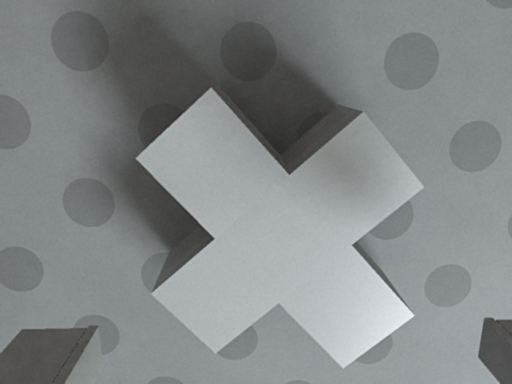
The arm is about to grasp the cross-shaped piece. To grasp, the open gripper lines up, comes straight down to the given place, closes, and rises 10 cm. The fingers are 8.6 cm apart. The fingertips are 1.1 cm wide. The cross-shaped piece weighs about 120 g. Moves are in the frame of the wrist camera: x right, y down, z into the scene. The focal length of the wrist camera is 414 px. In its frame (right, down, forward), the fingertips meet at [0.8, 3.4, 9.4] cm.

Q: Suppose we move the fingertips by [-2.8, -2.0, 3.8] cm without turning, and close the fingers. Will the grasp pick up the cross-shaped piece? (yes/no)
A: no

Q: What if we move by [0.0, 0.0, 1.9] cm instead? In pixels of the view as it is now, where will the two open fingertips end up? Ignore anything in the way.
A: [127, 318] and [442, 312]
